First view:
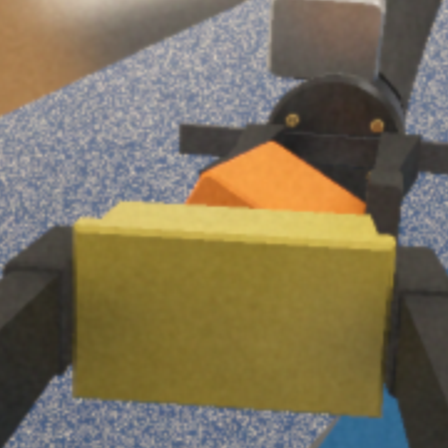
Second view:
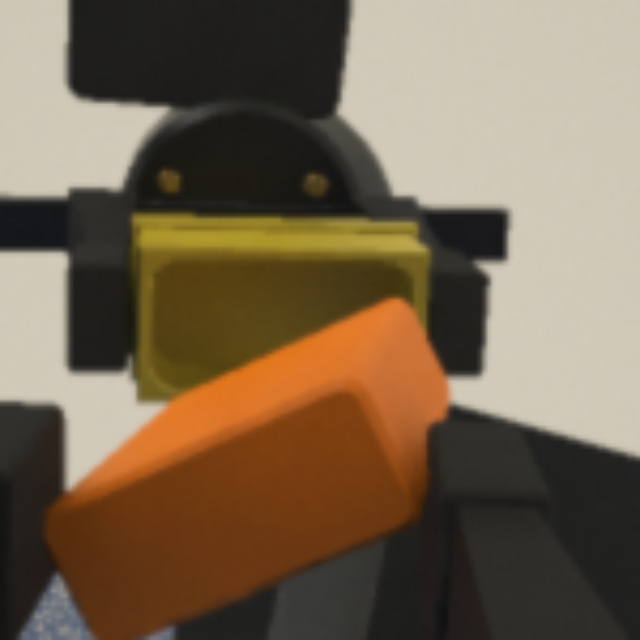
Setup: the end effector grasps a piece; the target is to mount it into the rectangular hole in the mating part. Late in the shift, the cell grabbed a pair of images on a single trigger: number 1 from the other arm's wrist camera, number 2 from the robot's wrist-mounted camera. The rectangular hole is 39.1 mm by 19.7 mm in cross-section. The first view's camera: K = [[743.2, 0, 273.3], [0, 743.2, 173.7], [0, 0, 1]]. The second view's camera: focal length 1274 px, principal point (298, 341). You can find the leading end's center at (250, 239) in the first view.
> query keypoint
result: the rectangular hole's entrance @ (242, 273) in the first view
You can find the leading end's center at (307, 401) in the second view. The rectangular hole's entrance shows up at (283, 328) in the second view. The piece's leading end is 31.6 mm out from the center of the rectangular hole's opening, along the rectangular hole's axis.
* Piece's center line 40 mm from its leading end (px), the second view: (238, 498)
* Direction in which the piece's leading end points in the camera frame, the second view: [0.17, -0.19, 0.97]
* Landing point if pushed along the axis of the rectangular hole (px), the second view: (285, 344)
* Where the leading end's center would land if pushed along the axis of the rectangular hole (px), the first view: (239, 286)
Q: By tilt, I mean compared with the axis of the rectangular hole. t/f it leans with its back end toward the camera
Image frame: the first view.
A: true
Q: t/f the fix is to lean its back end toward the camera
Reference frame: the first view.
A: false
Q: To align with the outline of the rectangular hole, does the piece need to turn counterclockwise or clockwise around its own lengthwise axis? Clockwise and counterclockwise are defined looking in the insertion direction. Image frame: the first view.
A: Clockwise
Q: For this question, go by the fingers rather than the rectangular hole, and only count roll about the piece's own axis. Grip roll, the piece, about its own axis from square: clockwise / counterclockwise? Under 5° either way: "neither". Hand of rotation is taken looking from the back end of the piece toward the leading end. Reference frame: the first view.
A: Counterclockwise
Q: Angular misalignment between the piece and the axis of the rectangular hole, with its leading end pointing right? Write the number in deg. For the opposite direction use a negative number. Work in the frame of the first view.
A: -15
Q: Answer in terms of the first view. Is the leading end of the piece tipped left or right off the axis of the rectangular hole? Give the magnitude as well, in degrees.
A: Left, 15°
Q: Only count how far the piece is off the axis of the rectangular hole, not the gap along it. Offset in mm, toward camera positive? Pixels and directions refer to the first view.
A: -2.5 mm
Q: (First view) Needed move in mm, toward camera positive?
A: 2.5 mm
